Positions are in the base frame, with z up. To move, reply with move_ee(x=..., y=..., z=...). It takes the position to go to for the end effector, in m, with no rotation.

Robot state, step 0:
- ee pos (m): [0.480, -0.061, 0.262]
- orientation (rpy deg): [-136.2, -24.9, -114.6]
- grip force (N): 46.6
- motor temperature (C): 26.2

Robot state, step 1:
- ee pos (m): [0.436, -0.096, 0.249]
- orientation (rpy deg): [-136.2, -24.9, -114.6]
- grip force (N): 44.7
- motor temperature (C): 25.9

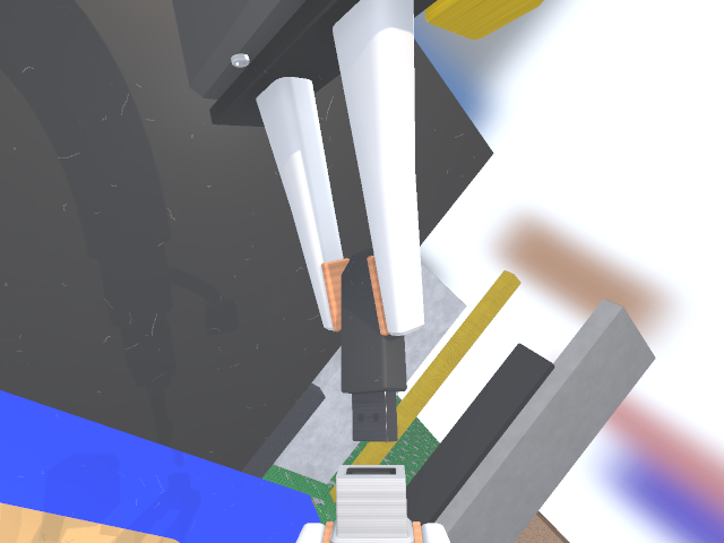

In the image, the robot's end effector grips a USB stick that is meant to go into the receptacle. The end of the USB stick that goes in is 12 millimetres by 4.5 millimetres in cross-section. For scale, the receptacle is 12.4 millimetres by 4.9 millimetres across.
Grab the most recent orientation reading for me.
[-136.2, -24.9, -114.6]
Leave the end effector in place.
move_ee(x=0.436, y=-0.096, z=0.249)
